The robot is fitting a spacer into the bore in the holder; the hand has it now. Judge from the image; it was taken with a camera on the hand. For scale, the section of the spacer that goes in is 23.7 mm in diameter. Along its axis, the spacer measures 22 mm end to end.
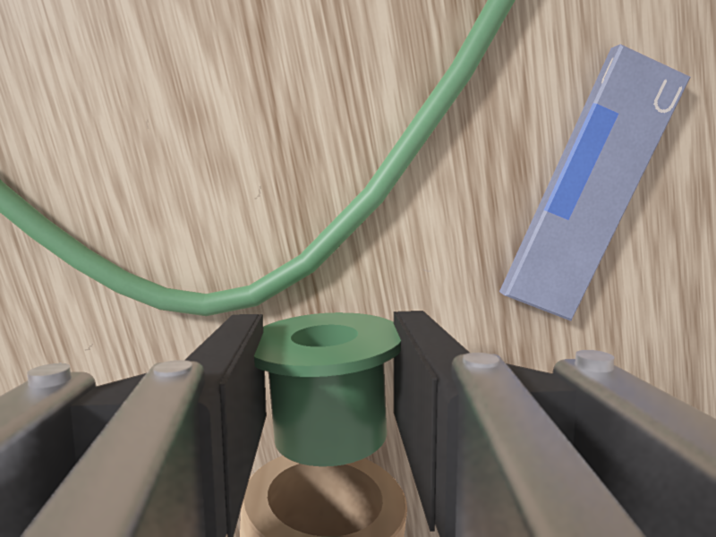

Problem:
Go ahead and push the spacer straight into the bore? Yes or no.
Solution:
No. Tilt the spacer's tail end 8 deg right, pivoting on its leading end. Move the spacer 3.9 mm to the near side. Then push it straight in.
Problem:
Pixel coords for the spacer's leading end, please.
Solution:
[330, 433]
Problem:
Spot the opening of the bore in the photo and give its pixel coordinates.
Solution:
[325, 494]
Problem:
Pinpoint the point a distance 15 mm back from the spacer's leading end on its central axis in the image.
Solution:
[326, 366]
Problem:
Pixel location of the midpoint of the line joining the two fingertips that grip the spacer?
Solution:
[329, 364]
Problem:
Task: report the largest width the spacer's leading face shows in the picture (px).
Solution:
113
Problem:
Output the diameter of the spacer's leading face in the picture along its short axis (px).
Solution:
59
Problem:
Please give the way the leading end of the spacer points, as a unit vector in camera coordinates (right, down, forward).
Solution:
[0.05, 0.98, 0.19]
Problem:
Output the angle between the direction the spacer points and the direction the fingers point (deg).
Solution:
88
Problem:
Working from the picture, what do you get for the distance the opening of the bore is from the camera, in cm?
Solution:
11.2 cm
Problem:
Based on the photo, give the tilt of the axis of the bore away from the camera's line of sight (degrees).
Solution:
54
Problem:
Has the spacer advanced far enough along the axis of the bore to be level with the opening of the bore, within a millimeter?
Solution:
No
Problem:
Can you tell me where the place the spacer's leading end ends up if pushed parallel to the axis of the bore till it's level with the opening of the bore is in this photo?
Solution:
[326, 482]
